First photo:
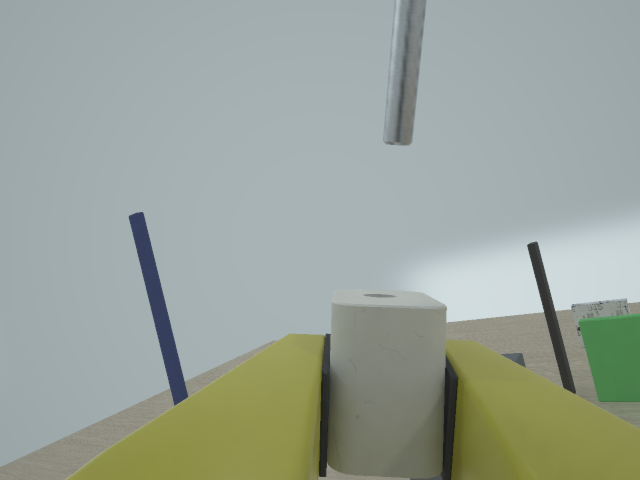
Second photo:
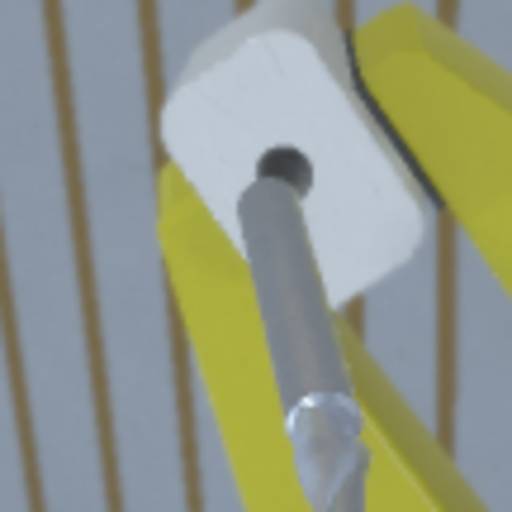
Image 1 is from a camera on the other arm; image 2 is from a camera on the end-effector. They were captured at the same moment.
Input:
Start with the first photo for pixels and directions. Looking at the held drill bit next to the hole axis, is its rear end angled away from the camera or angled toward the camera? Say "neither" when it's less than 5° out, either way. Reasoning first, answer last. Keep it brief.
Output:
If it were straight, the held drill bit would be seen about 103° from end-on
It's seen about 88° from end-on
Its rear end leans 103 - 88 = 15° toward the camera, so its leading end points away from the camera
=> Toward
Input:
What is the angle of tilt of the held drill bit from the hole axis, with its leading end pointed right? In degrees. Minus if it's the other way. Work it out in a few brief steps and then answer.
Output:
Leading end at (397, 144)
20 mm back along its center line: (407, 29)
If it were straight, that would be at (400, 38)
The difference has a component of 6.8 px right
At about 5.57 px/mm, that's 6.8 / 5.57 = 1.2 mm
Its rear end leans asin(1.2 / 20) = 3° that way, so its leading end points left
=> -3
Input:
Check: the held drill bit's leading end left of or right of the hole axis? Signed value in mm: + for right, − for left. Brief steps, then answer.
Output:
Leading end at (397, 144), hole at (379, 295)
Gap along the axis ≈ 28.0 mm
Pushed straight in, it lands at (392, 294)
Its miss has a component of 13.2 px right
Scale that way ≈ 5.53 px/mm
Offset = 13.2 / 5.53 = 2.4 mm
=> 2.4
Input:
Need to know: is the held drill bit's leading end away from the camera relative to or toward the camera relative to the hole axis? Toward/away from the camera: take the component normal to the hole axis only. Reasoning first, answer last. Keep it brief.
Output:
The first photo: leading end at (397, 144), hole at (379, 295)
The second photo: leading end at (267, 204), hole at (284, 175)
Let g be the gap along the axis, d the offset away from the first photo's camera, and s the offset to the right in the first photo
s ≈ 2.4 mm
In the first photo it looks 28.2 mm out along the axis: 1.0 g + 0.1 d = 28.2
In the second photo it looks 2.7 mm out along the axis: 0.25 g - 0.71 d - 0.66 s = 2.7
Solving: g = 27.8 mm, d = 3.8 mm
=> Away
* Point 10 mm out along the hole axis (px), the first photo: (381, 239)
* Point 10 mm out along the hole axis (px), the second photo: (278, 201)
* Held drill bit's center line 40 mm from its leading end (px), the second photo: (335, 465)
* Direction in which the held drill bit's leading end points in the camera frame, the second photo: [-0.17, -0.63, 0.76]
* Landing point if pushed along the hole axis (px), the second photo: (286, 130)
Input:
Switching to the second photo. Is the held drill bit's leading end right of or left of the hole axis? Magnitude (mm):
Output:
Right, 0.4 mm
